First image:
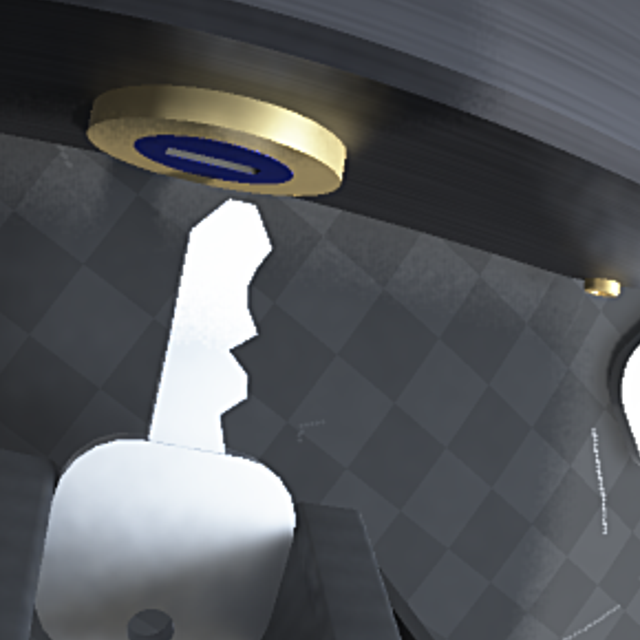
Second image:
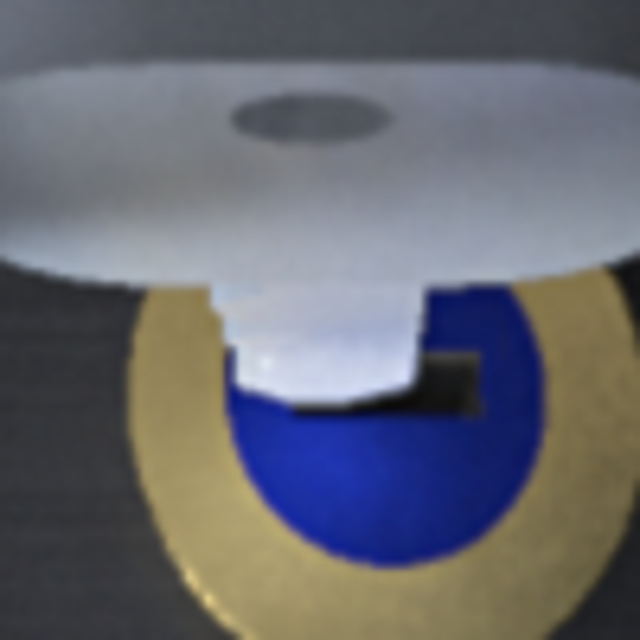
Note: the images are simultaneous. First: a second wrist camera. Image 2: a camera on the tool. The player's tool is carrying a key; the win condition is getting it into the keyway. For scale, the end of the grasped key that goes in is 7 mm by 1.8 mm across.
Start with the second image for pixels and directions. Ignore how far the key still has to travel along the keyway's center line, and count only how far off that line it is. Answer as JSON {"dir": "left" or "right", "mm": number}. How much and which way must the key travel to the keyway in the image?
{"dir": "right", "mm": 2.7}
